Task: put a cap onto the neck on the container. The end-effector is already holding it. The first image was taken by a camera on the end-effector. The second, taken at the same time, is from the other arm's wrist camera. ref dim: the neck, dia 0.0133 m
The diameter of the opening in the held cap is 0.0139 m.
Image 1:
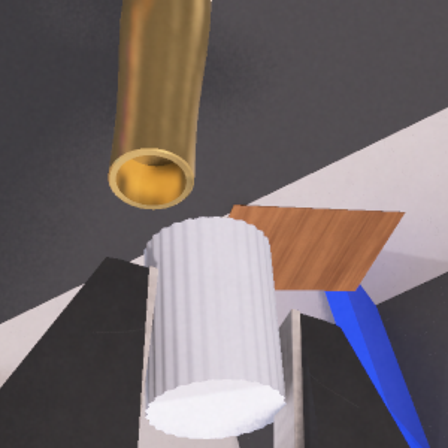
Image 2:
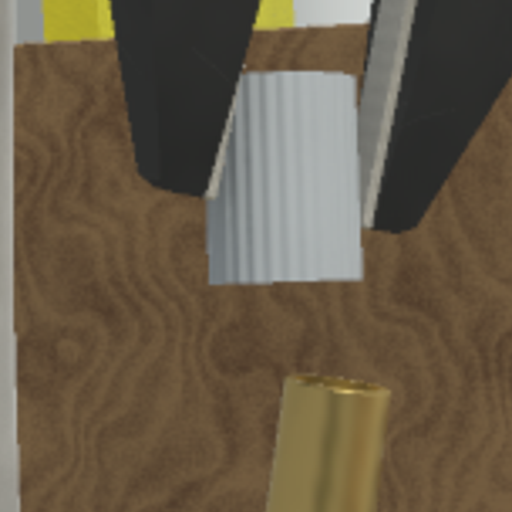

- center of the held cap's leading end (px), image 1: (207, 251)
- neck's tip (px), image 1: (151, 180)
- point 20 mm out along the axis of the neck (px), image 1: (142, 282)
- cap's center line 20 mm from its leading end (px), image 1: (214, 378)
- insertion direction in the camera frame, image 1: [-0.02, -0.63, 0.78]
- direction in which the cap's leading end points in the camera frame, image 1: [-0.09, -0.75, 0.66]
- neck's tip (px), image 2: (338, 383)
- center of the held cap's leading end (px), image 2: (285, 281)
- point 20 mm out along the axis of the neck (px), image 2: (359, 220)
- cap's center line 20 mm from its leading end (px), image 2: (280, 116)
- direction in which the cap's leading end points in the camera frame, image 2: [0.04, 0.99, -0.16]
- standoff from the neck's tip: 11.6 mm
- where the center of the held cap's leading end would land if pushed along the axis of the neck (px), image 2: (272, 378)
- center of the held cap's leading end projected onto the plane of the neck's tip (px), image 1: (208, 195)
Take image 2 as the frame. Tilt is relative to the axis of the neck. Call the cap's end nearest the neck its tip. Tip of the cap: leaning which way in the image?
Right
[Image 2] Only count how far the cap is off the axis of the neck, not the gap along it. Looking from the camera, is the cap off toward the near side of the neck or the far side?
Near side
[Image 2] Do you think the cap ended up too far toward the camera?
Yes
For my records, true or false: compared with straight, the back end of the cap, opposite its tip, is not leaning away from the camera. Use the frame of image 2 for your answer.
False
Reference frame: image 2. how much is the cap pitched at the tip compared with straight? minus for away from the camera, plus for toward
+3°
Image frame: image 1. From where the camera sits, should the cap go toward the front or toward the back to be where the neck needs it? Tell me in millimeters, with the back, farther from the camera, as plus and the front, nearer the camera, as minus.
-2.6 mm
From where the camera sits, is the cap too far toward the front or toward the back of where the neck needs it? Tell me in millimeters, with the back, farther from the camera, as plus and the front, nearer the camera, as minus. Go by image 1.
+2.6 mm
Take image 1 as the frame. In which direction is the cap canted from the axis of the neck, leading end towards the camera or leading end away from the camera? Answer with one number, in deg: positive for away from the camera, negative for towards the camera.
-9
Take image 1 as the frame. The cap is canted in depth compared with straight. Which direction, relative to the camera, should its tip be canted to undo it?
Away from the camera
